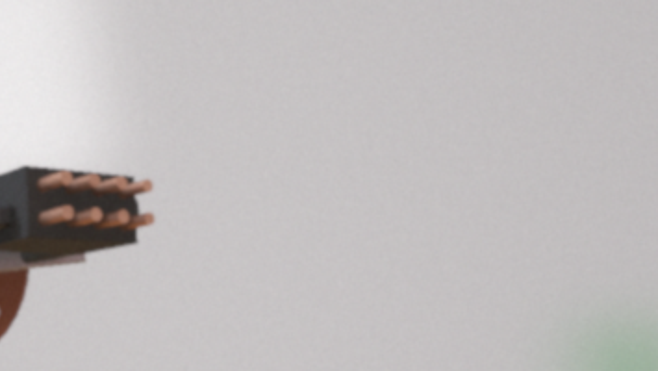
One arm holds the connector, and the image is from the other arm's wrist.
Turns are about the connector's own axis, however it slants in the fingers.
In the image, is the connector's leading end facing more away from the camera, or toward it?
toward
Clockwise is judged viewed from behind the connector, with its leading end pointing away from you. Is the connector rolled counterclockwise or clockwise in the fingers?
counterclockwise
